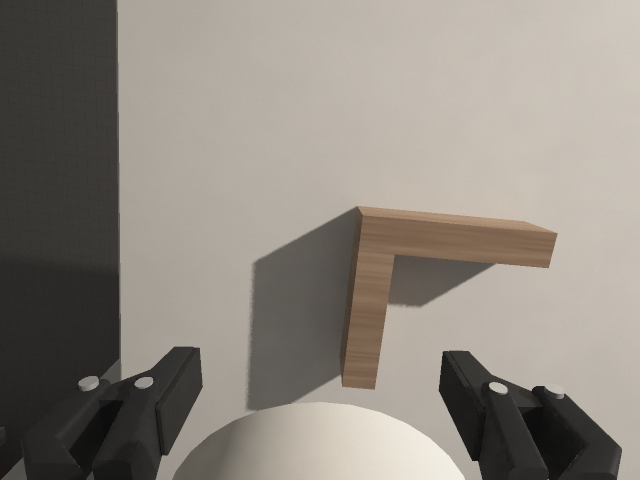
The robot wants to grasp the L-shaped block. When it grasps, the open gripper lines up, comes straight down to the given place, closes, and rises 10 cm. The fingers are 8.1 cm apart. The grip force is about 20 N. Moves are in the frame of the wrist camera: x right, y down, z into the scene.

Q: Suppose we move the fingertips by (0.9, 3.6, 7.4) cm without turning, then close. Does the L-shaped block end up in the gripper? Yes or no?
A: No

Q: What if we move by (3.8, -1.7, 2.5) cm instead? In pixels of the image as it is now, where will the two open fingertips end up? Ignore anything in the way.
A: (315, 302) and (513, 305)

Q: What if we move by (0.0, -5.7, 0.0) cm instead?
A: (201, 198) and (440, 201)

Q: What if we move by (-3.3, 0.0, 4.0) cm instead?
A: (156, 335) and (336, 338)

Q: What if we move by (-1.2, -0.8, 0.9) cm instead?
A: (176, 336) and (397, 339)
